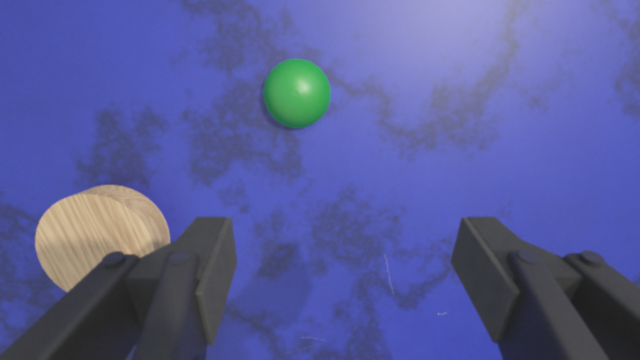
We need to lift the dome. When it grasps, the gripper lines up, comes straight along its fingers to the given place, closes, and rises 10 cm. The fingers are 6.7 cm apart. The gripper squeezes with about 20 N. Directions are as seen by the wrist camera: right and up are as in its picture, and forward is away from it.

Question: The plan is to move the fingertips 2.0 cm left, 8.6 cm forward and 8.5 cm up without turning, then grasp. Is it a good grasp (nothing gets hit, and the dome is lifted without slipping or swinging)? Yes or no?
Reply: No

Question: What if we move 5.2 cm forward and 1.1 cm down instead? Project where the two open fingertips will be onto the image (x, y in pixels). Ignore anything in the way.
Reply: (263, 244) and (409, 244)

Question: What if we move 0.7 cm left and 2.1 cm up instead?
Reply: (211, 171) and (431, 171)

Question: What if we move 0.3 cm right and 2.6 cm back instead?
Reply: (219, 260) and (514, 260)

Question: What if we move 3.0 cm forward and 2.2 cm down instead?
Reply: (254, 282) and (424, 281)

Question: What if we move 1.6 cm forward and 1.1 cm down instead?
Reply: (246, 264) and (437, 264)

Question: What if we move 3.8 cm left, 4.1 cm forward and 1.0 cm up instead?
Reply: (169, 198) and (327, 198)

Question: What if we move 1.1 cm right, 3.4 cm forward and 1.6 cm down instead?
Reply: (283, 265) and (448, 264)
